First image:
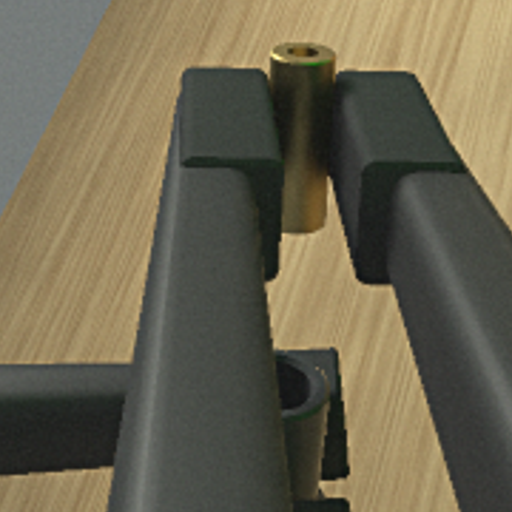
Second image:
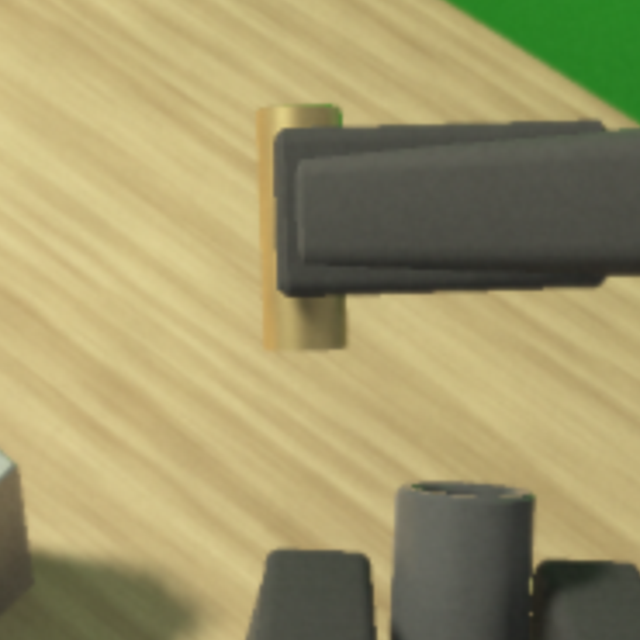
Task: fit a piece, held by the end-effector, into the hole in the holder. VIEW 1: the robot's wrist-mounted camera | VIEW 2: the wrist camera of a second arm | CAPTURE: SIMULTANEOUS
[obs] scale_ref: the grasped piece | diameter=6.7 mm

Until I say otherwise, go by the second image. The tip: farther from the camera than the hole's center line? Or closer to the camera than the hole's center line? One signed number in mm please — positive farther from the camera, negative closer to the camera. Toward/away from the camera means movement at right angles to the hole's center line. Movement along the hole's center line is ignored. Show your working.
The second image: tip at [305, 348], hole at [465, 488]
The first image: tip at [294, 219], hole at [274, 380]
Let g be the gap along the axis, d the offset away from the second image's camera, and s the offset to the right in the second image
s ≈ -13.2 mm
In the second image it looks 10.5 mm out along the axis: 0.99 g + 0.11 d + 0.01 s = 10.5
In the first image it looks 0.4 mm across the axis (right is positive): 1.0 d + 0.01 s = 0.4
Solving: g = 10.7 mm, d = 0.5 mm
=> 0.5
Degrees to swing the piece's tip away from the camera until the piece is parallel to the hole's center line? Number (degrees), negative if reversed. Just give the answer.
-2
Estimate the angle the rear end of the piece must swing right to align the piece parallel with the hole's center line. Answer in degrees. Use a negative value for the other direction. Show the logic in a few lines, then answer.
Tip at [305, 348]
10 mm back along its center line: [301, 222]
If it were straight, that would be at [310, 222]
The difference has a component of 8.2 px left
At about 12.6 px/mm, that's 8.2 / 12.6 = 0.7 mm
Its rear end leans asin(0.7 / 10) = 4° that way, so its tip points right
=> 4
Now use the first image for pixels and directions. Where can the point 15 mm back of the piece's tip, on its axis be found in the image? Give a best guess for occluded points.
[301, 87]
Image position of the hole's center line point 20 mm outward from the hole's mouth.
[291, 204]
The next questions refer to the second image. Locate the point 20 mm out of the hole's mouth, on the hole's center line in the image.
[477, 235]
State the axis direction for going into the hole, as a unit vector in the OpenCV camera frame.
[-0.04, 1.00, 0.09]
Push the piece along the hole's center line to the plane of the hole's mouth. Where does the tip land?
[300, 480]
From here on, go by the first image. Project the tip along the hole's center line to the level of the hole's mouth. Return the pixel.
[285, 304]
